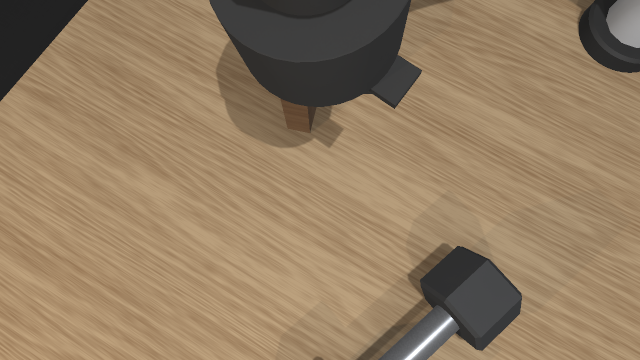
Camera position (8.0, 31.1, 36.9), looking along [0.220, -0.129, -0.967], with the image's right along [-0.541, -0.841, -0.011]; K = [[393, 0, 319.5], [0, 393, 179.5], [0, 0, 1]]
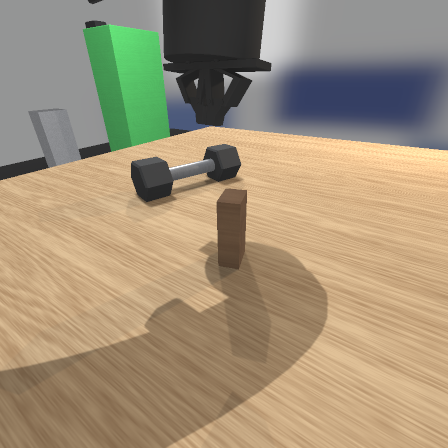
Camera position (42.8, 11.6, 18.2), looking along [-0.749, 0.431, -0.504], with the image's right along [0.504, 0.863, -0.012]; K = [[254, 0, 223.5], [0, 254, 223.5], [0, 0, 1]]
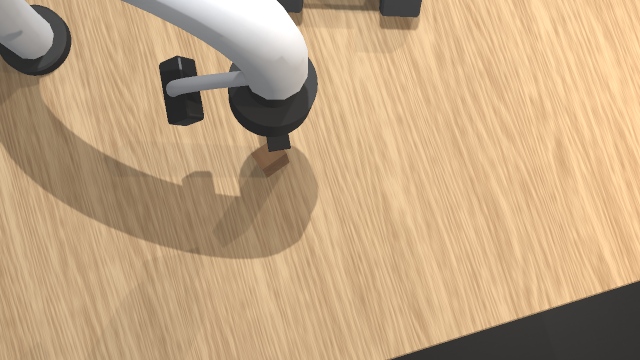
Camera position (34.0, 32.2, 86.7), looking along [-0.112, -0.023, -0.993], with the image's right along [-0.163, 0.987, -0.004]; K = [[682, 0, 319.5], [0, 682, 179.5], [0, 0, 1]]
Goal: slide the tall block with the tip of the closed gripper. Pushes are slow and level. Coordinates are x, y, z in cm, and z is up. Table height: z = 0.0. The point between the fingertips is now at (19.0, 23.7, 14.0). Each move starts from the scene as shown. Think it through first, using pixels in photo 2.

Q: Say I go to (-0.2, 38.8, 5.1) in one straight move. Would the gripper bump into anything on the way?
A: Path of the gripper's tip: (209, 124) to (233, 151)
Height above the table: 14.0 cm to 5.1 cm
After 23.2 cm, a finger hits the dumbbell at (230, 149).
Answer: Yes

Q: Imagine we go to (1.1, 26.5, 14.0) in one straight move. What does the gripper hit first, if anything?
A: Path of the gripper's tip: (209, 124) to (172, 107)
Height above the table: 14.0 cm to 14.0 cm
Nothing is in the way.
Answer: Nothing
